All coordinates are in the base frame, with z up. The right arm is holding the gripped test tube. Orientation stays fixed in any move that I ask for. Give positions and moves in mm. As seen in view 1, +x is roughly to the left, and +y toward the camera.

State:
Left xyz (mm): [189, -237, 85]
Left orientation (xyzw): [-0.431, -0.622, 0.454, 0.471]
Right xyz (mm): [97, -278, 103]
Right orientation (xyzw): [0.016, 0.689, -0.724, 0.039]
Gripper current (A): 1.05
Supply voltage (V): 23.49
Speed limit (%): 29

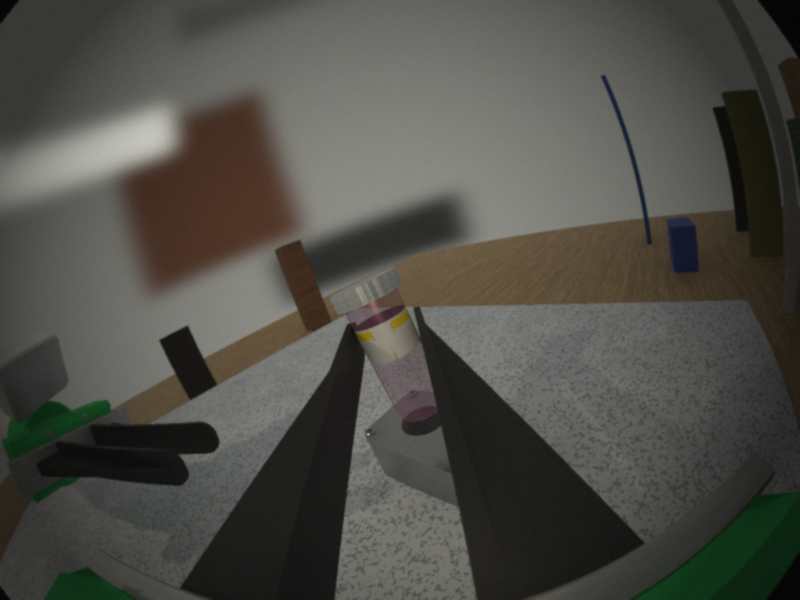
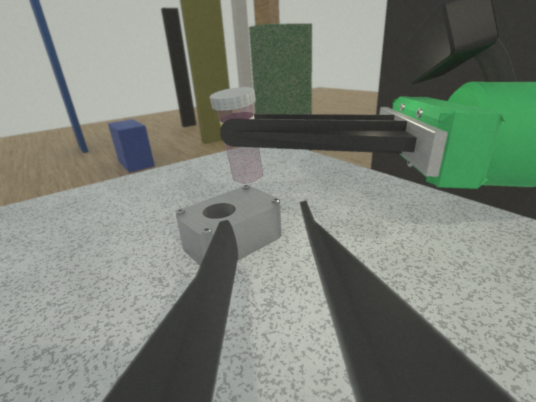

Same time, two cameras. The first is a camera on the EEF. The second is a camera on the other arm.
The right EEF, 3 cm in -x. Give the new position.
[67, -278, 103]

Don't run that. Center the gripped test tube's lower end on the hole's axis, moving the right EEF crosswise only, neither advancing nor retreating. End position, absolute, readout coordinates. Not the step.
[103, -302, 103]
